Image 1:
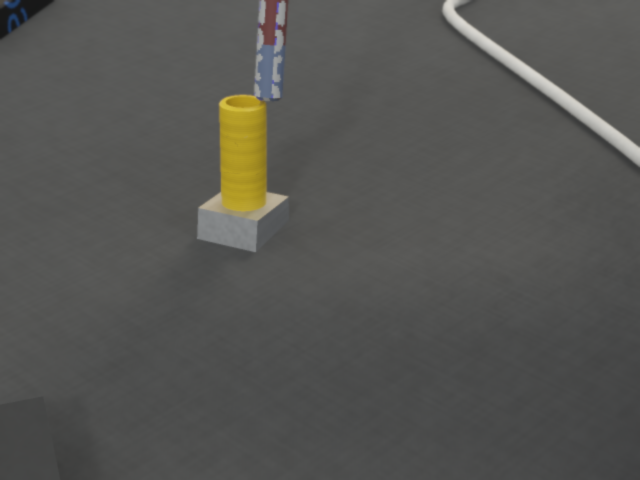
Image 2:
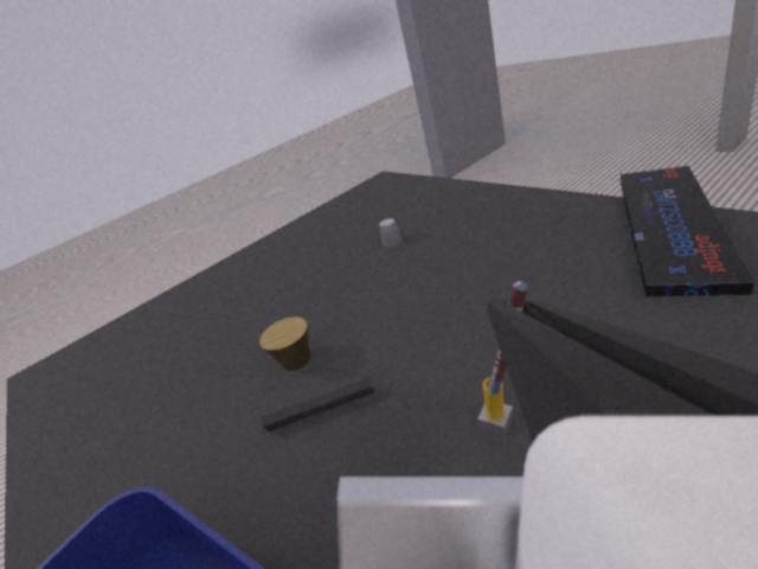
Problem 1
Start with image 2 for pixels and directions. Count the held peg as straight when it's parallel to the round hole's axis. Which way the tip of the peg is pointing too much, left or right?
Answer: It points too much to the left.

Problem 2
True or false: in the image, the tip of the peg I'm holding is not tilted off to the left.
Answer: False

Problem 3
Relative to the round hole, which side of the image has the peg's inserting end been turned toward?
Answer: Left

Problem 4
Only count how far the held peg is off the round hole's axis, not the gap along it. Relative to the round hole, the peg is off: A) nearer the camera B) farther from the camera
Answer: A

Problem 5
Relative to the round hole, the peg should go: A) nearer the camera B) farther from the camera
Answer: B

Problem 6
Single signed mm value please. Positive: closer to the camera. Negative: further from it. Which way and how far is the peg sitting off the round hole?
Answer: 5

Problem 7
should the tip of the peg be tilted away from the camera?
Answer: no
